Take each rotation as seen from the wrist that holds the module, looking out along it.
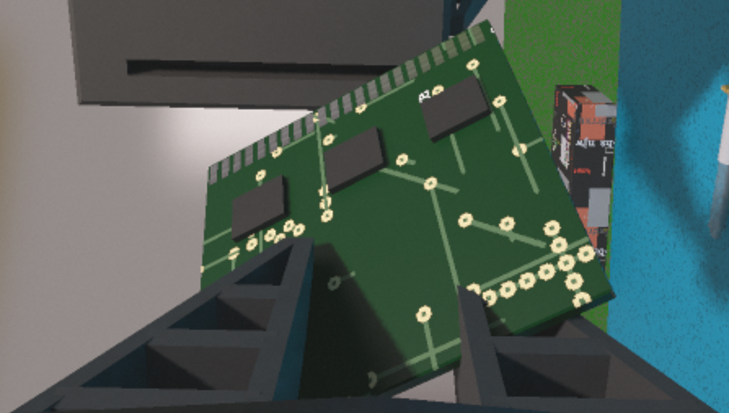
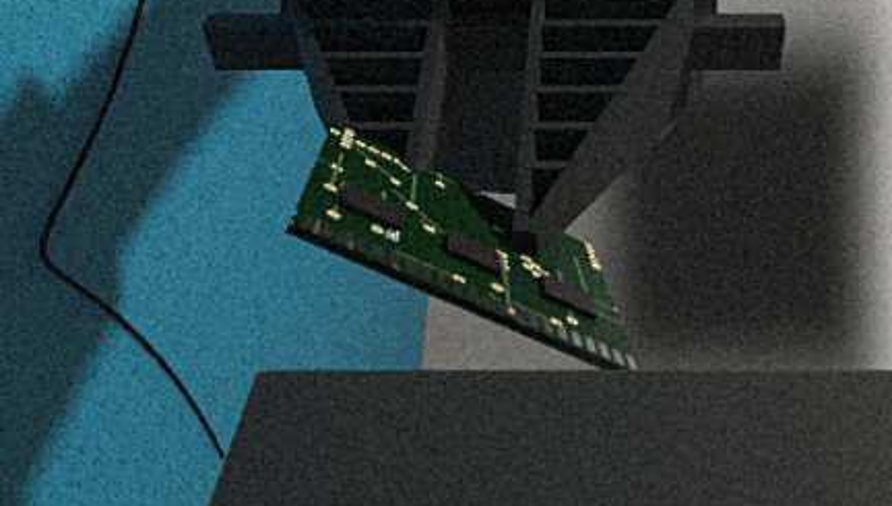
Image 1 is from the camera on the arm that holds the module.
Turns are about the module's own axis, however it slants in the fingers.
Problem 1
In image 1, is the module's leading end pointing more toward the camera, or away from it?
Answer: Away

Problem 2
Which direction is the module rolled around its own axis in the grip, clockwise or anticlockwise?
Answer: Anticlockwise
